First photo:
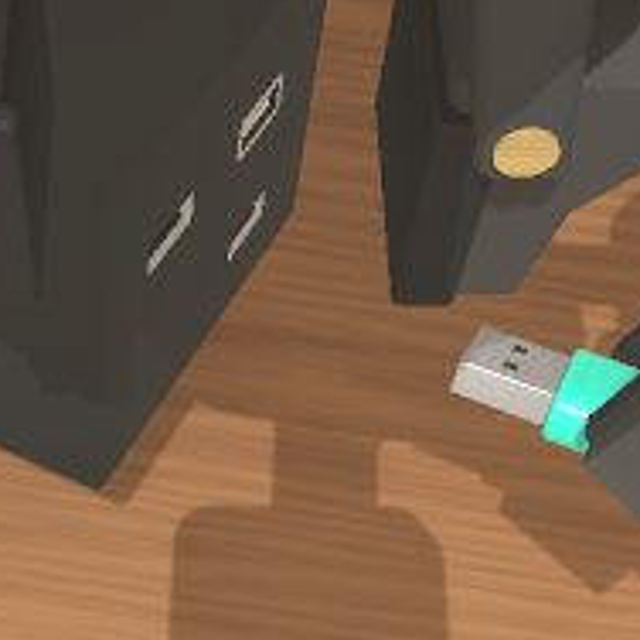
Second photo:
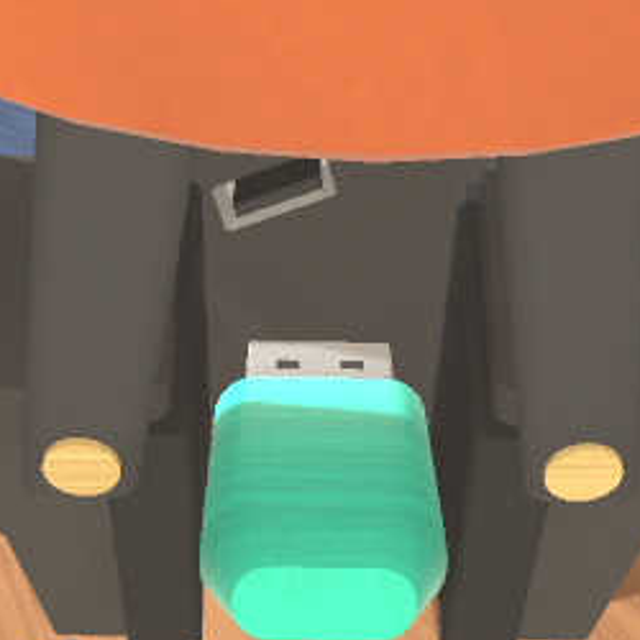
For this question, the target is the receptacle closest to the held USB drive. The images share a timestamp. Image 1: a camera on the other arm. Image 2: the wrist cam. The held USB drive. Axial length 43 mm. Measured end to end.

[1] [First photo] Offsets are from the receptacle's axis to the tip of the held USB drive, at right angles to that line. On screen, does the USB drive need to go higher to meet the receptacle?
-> Yes

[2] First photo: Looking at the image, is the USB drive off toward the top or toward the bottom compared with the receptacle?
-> It's off toward the bottom of the image.

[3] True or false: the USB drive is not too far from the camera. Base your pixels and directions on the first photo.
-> False
